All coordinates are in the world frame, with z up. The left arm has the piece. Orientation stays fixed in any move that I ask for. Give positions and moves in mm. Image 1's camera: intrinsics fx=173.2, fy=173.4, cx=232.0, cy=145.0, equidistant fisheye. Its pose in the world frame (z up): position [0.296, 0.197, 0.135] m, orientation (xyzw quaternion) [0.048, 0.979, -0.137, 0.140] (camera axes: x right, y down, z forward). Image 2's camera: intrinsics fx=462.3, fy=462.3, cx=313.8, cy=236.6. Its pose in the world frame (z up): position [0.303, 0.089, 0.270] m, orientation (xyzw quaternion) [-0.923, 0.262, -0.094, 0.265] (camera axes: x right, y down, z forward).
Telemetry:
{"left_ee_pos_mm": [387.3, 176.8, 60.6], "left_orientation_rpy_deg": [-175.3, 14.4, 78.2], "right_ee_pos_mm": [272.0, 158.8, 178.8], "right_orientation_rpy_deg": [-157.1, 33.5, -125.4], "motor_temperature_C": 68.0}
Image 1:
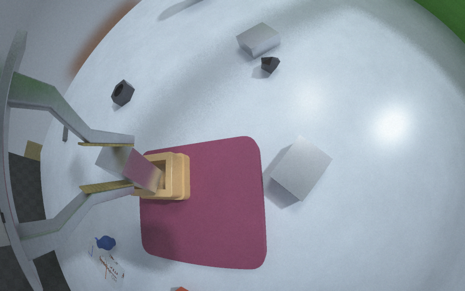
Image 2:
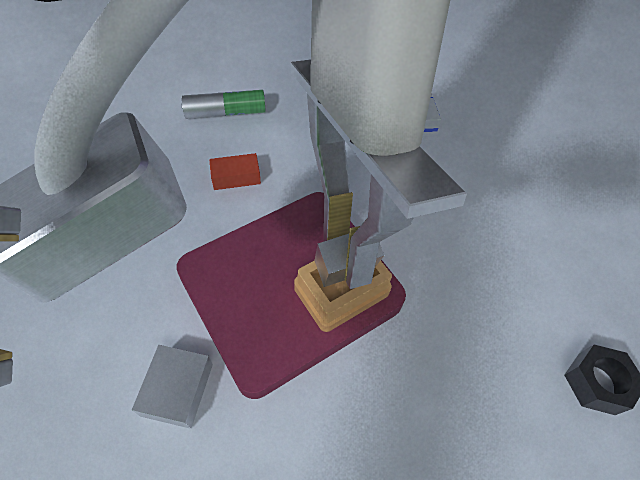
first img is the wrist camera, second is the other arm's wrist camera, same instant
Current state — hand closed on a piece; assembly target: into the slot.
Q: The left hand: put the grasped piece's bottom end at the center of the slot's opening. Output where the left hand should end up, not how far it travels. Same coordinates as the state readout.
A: [387.1, 174.2, 56.2]

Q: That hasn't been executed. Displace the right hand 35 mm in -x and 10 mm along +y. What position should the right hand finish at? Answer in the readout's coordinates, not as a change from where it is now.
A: [237.0, 168.8, 178.8]
